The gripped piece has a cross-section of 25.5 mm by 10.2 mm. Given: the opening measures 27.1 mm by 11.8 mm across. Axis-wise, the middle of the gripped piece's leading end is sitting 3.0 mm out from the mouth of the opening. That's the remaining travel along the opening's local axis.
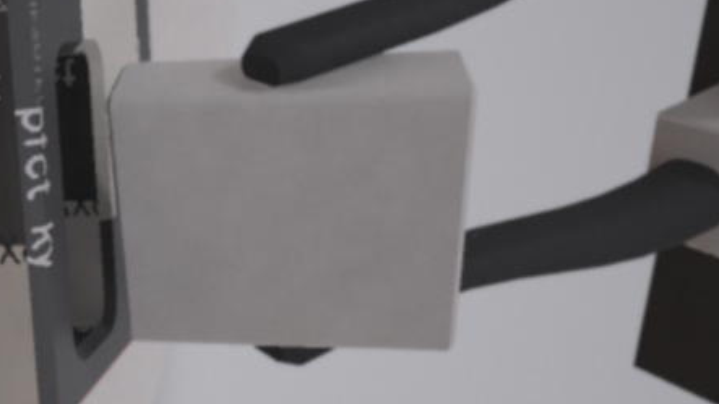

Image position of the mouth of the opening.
[89, 199]

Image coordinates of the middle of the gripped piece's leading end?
[126, 205]

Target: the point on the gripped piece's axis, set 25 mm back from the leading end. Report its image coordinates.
[403, 204]

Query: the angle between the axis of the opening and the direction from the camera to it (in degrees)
71.7 degrees

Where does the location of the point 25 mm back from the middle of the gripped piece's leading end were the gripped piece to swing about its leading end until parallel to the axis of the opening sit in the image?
[404, 205]

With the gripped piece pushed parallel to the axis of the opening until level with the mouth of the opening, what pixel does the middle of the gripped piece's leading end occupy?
[96, 205]

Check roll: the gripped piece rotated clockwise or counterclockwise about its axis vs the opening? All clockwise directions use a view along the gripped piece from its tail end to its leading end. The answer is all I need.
counterclockwise

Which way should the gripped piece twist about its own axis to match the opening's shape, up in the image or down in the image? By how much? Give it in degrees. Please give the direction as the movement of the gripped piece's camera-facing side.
up, 15.6 degrees

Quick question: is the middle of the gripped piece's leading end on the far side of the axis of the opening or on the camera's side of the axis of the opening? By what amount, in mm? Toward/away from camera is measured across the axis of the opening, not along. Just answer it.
far side, 2.2 mm

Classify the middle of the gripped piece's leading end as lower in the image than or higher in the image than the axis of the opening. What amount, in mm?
lower, 0.6 mm

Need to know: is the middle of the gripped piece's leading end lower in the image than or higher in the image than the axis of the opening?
lower

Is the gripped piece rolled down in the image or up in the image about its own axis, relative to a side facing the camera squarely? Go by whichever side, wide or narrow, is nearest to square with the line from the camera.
down

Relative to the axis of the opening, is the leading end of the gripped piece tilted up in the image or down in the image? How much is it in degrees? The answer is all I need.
0.0 degrees

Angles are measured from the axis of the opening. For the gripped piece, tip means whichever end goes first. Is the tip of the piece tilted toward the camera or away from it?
toward

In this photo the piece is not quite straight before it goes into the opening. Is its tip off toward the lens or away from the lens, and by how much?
Toward the lens, 5.7°
